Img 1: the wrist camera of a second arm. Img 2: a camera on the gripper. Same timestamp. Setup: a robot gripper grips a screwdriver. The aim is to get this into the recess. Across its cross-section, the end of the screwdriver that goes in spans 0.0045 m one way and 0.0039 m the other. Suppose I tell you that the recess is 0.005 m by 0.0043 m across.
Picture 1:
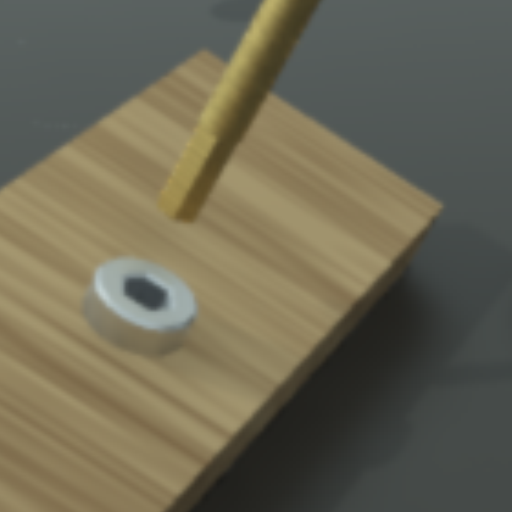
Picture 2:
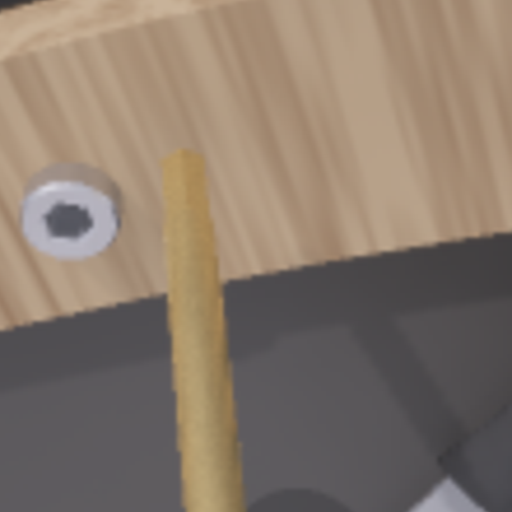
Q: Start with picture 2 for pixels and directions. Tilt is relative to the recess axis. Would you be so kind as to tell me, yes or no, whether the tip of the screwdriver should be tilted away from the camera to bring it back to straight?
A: No
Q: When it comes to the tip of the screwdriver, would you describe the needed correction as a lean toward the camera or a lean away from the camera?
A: Toward
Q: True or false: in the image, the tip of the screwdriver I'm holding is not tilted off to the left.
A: False
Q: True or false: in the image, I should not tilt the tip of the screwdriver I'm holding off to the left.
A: True
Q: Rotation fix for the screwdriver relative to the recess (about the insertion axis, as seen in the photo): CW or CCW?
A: CCW
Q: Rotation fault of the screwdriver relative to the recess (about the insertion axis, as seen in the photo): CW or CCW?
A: CW
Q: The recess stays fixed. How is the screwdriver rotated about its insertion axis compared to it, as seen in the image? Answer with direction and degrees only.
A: clockwise 15 degrees
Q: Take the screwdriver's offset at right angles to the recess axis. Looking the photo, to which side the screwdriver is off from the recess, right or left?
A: Right
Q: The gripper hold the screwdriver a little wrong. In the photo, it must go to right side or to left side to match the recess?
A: Left side
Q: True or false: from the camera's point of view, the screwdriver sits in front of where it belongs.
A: True
